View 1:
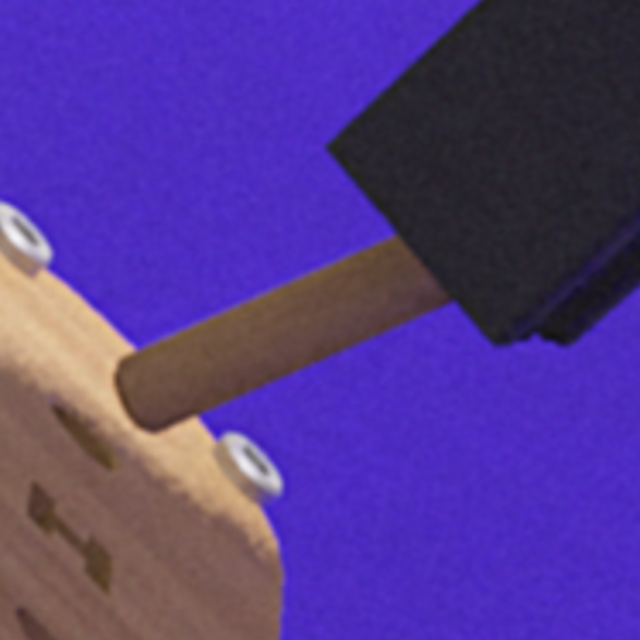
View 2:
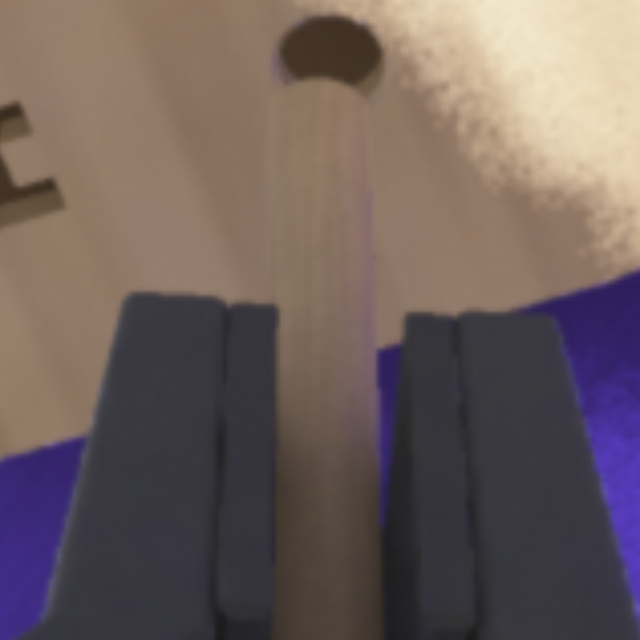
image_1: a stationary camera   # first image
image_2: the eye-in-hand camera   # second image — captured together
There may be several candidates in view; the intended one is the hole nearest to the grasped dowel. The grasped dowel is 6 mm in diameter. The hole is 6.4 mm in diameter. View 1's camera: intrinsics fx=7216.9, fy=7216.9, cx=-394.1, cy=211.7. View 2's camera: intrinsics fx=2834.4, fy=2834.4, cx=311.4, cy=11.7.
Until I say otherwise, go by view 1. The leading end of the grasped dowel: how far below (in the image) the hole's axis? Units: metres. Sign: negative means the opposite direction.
0.0002
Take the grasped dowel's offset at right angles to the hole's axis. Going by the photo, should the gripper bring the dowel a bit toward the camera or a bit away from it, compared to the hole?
A bit away from the camera, 0.9 mm.
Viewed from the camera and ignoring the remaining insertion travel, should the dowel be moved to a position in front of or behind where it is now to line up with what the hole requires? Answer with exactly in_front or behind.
behind
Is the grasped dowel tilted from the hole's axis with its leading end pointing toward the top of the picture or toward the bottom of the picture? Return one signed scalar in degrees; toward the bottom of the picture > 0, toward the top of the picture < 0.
-18
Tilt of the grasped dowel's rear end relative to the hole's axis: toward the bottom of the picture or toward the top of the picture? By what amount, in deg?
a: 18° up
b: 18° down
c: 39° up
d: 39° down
b
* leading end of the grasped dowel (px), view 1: (127, 400)
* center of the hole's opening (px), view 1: (85, 434)
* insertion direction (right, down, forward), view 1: [-0.70, 0.66, 0.28]
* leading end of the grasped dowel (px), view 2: (317, 104)
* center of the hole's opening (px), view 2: (331, 66)
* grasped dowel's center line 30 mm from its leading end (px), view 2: (322, 532)
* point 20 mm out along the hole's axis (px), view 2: (334, 241)
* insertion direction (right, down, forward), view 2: [0.00, -0.45, 0.89]
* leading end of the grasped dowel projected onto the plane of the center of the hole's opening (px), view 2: (317, 71)
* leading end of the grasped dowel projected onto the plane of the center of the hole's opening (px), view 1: (85, 438)
